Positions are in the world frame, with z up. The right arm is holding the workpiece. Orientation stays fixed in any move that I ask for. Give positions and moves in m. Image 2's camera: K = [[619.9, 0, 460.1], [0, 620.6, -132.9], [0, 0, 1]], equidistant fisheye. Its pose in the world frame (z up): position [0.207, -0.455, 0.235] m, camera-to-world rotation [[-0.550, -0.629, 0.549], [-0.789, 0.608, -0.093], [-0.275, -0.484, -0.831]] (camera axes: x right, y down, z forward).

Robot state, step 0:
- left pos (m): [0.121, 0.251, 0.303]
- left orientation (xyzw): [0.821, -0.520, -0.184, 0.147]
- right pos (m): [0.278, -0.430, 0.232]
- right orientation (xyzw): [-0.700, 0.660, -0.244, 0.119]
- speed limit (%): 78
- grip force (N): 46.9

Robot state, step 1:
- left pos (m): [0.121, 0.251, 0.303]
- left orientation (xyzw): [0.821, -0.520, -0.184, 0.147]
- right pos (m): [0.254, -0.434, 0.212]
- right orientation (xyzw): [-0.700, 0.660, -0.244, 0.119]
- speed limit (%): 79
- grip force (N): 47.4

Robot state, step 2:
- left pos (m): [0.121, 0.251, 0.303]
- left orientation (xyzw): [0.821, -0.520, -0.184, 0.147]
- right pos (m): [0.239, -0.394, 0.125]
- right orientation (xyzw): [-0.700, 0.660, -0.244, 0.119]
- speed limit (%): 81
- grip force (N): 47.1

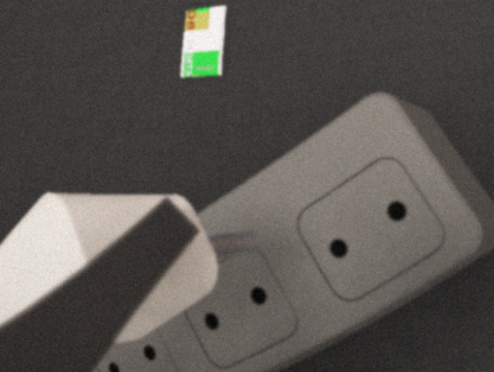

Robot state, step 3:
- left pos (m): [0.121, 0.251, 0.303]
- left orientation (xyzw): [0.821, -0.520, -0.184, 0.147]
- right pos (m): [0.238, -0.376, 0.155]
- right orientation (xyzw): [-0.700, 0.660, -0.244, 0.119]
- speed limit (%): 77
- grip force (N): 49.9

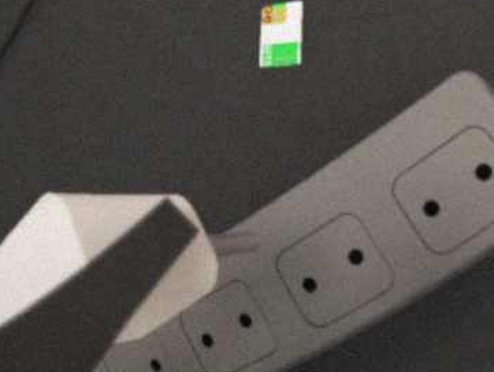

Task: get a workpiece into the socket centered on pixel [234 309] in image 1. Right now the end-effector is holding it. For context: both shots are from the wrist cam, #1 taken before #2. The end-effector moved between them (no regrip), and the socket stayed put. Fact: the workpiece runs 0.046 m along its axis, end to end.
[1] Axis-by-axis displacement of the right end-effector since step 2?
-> [-0.001, 0.018, 0.030]
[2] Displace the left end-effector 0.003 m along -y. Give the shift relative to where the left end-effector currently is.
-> [0.000, -0.003, 0.000]
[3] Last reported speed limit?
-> 77%
